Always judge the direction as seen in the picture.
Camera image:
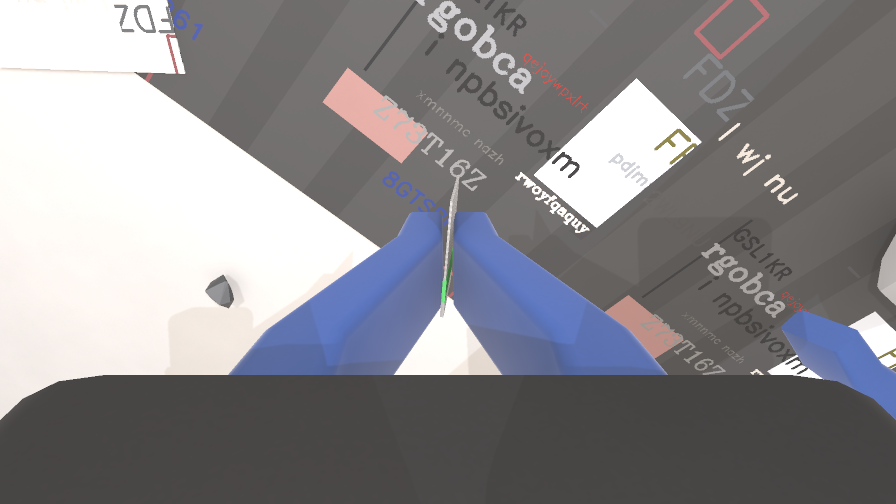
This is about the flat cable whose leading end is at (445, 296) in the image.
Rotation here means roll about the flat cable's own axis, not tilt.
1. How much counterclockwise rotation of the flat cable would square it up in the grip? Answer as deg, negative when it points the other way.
5.2
